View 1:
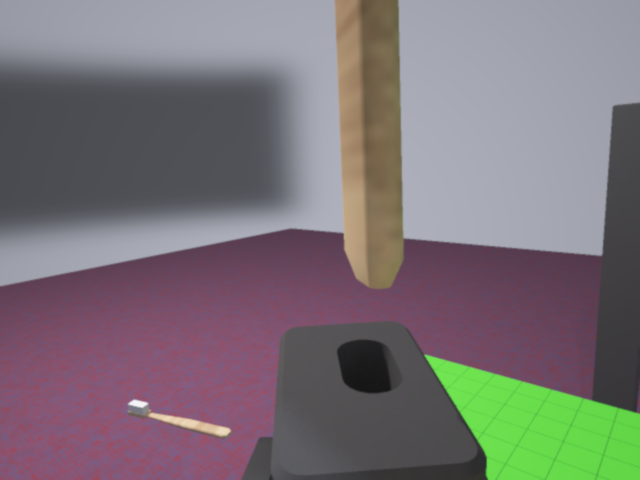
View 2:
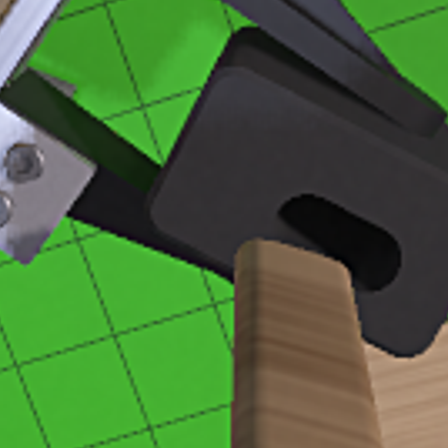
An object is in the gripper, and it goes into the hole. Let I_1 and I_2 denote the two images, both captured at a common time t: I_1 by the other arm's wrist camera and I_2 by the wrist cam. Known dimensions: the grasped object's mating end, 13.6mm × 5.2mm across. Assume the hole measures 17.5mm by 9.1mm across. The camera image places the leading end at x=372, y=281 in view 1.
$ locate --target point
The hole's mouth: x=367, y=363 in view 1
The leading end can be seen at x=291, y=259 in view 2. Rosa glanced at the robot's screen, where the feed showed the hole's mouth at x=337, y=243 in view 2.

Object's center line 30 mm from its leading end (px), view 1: x=366, y=57
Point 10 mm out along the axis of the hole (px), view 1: x=366, y=304
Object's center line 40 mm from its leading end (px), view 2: x=304, y=404
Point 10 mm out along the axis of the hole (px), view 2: x=336, y=267
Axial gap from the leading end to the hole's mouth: 15.7 mm
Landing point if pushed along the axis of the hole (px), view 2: x=295, y=222
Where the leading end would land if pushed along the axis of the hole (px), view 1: x=374, y=382

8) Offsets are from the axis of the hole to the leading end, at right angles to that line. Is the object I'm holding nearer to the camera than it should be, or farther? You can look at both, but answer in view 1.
It's nearer than it should be.

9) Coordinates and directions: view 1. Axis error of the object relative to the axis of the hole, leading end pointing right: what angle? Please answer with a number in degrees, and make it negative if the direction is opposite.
1

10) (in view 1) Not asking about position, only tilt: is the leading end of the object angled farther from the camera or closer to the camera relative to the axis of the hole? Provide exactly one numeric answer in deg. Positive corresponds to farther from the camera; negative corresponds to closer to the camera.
-4

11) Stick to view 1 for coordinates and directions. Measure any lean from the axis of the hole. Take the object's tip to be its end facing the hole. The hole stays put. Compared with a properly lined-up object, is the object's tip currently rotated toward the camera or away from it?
The tip is rotated 4° toward the camera.

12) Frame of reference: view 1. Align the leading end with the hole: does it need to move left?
Yes

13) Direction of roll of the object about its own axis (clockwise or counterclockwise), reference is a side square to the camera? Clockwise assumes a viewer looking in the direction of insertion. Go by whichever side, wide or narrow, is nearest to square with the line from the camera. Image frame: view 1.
Counterclockwise

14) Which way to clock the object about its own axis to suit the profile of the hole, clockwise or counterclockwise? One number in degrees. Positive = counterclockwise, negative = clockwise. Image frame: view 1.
-10

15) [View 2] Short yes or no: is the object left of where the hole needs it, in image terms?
Yes

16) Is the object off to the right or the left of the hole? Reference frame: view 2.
It's off to the left.
